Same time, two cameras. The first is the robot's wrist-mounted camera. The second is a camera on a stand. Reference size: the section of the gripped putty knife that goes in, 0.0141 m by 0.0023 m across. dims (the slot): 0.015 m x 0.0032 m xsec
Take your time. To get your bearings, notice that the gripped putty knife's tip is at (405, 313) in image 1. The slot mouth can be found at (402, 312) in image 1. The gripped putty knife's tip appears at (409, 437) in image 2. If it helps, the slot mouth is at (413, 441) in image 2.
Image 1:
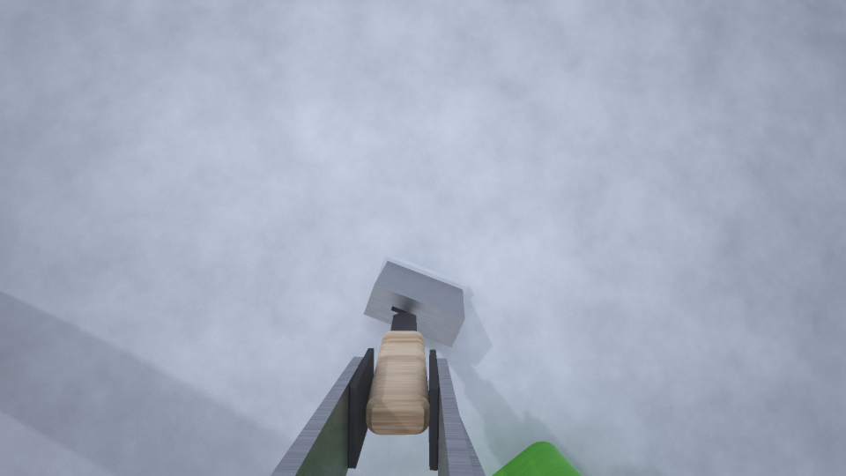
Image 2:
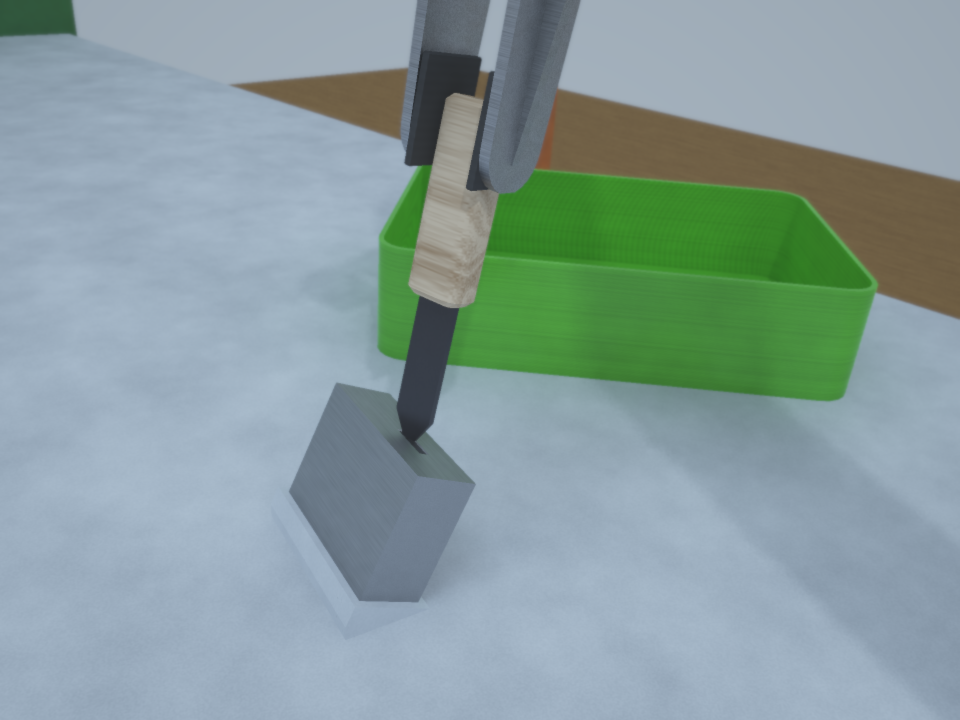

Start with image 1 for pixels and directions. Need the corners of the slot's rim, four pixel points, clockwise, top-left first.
(392, 306), (414, 314), (412, 319), (390, 310)
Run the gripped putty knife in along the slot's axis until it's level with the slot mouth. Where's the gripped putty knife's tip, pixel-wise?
(405, 312)
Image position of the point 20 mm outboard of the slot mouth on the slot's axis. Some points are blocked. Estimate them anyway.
(397, 329)
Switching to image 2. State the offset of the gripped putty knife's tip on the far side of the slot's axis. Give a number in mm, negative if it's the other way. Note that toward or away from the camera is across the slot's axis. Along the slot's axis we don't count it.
+0.7
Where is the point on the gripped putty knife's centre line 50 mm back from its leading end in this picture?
(441, 291)
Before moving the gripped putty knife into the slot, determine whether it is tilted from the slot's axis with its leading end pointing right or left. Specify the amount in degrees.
Right, 11°
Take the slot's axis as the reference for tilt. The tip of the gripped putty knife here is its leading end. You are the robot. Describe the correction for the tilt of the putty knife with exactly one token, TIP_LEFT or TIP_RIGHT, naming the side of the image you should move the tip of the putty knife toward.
TIP_LEFT
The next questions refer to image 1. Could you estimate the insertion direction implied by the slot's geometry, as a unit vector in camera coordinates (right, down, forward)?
[0.09, -0.27, 0.96]
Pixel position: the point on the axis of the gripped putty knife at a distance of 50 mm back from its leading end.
(402, 344)
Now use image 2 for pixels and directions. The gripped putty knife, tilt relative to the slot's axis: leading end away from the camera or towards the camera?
Away
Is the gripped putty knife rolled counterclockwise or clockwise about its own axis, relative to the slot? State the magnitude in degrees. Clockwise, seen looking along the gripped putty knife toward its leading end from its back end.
Counterclockwise, 20°
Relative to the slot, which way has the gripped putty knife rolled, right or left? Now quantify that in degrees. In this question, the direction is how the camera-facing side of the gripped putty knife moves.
Right, 20°
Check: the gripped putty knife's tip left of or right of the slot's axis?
Left
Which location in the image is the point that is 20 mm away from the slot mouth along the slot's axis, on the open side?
(438, 387)
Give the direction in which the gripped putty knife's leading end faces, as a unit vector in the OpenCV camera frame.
[-0.22, 0.92, 0.32]
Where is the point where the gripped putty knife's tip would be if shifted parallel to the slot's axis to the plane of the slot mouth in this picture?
(409, 439)
